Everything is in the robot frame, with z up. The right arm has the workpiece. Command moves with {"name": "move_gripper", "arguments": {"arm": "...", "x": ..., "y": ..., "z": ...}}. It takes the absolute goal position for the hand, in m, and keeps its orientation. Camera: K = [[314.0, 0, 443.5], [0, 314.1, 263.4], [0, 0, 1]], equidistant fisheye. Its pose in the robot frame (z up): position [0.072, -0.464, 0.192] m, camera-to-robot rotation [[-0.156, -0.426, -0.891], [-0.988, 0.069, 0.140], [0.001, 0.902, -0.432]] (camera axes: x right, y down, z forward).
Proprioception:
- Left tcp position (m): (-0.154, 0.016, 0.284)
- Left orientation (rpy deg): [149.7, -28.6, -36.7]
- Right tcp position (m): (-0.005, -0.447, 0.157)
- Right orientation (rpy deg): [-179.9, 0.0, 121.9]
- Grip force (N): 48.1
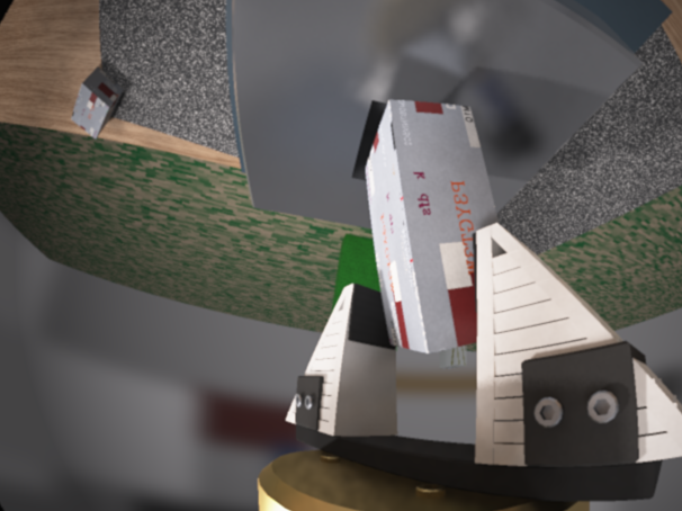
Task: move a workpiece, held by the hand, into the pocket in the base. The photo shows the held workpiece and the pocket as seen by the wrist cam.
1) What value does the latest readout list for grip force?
48.1 N
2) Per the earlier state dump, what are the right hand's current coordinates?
(-0.005, -0.447, 0.157)
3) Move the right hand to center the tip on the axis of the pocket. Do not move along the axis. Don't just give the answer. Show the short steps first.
Now at (-0.005, -0.447, 0.157)
Move by (-0.010, 0.010, 0.000)
x: -0.005 - 0.010 = -0.015
y: -0.447 + 0.010 = -0.437
z: 0.157 + 0.000 = 0.157
So: {"name": "move_gripper", "arguments": {"arm": "right", "x": -0.015, "y": -0.437, "z": 0.157}}
